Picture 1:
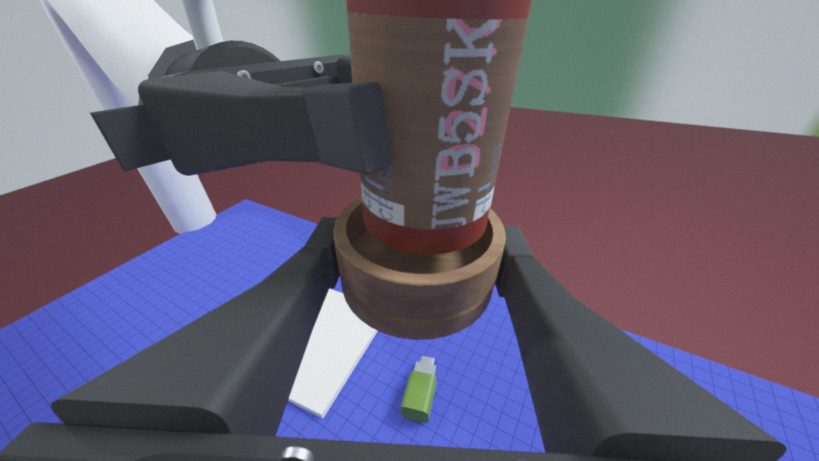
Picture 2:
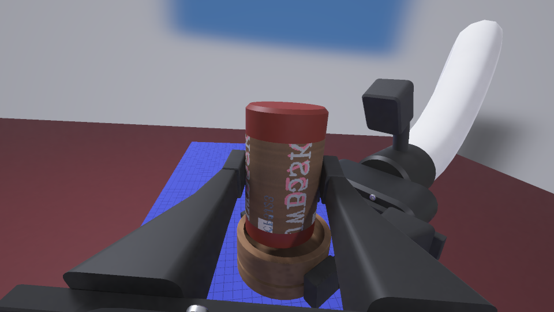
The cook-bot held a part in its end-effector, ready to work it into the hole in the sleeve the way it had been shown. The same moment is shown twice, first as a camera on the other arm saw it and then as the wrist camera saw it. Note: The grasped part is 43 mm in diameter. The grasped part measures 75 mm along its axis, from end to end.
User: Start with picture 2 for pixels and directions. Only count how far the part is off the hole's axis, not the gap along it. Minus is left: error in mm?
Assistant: -3 mm

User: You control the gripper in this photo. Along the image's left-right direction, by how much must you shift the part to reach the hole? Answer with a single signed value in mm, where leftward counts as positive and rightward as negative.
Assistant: -3 mm

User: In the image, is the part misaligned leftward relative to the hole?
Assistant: Yes
